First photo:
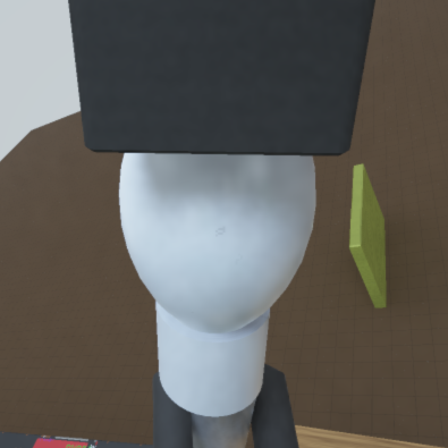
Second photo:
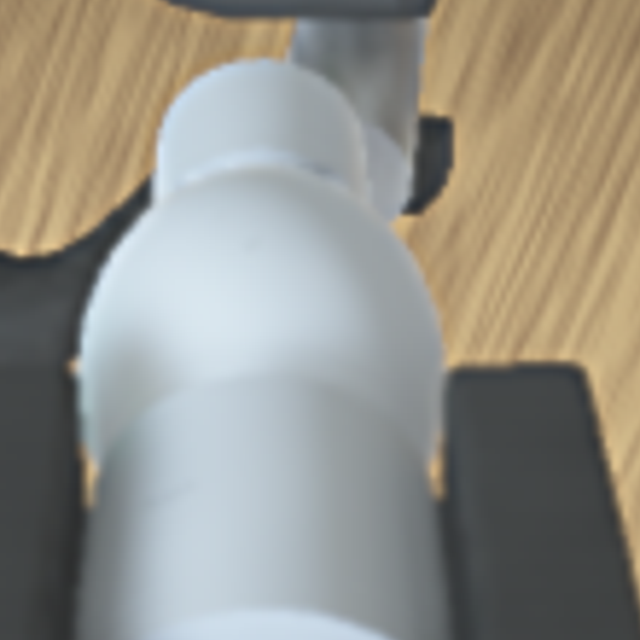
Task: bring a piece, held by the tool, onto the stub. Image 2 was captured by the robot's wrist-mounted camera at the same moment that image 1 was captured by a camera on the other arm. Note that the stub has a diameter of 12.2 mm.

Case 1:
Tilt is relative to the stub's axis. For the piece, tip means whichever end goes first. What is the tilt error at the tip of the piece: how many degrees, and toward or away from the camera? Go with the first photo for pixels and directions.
6° toward the camera

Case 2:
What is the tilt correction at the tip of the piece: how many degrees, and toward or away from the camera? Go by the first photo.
6° away from the camera

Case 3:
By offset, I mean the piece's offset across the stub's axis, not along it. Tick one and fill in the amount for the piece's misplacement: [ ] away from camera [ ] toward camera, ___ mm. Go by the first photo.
Toward camera, 6.4 mm

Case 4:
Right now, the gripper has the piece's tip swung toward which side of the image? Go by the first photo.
Right

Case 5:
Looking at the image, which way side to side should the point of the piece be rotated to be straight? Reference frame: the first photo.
Left

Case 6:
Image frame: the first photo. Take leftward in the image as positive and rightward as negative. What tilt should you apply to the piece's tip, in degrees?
4°

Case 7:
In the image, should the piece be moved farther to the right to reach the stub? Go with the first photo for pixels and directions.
Yes
